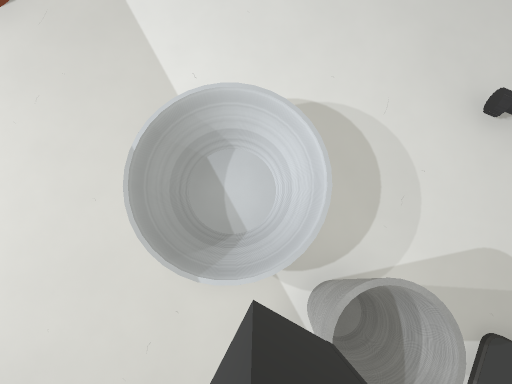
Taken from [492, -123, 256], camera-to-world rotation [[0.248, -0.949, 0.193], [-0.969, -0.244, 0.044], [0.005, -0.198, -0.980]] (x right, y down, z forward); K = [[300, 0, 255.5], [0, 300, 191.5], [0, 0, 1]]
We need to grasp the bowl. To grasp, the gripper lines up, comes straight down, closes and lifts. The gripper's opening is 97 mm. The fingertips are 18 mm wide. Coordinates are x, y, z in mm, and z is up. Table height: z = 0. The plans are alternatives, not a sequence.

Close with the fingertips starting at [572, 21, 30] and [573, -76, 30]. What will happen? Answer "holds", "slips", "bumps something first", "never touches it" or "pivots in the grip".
pivots in the grip

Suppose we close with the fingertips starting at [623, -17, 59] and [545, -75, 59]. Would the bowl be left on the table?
Yes

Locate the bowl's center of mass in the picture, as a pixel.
[230, 185]
